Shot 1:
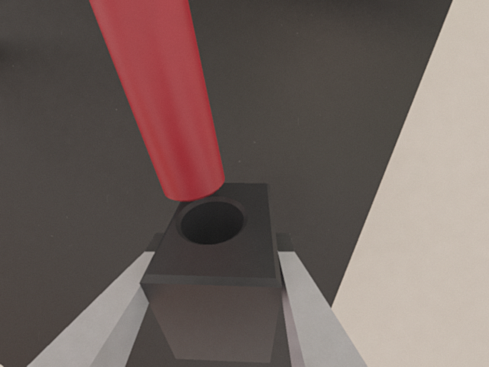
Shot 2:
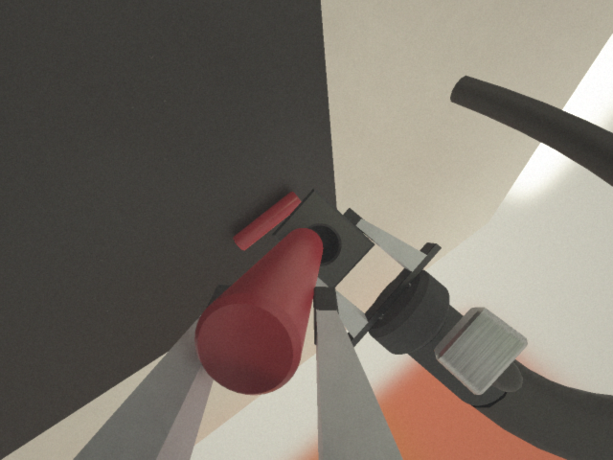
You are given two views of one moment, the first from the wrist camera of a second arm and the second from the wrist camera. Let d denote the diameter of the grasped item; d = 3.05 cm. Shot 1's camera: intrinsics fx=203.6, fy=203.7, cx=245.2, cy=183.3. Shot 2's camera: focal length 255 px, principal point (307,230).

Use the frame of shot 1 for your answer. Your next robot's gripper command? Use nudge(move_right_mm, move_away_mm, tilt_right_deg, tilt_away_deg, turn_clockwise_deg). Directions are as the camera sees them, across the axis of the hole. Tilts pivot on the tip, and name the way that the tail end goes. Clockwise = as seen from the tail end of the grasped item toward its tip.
nudge(5.9, -12.2, 6, -5, 0)
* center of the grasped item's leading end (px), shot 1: (196,186)
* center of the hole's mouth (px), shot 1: (212,217)
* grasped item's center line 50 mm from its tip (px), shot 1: (164,77)
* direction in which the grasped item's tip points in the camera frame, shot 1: [0.13, 0.86, 0.49]
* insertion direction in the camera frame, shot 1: [0.00, 0.85, 0.53]
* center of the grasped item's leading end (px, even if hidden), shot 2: (303,247)
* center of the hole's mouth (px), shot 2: (319,244)
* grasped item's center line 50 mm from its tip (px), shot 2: (292,265)
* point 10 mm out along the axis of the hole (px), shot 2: (320,246)
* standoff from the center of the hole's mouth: 0.0115 m
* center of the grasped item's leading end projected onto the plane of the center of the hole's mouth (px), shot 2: (303,245)
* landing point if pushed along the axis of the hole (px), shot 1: (198,204)
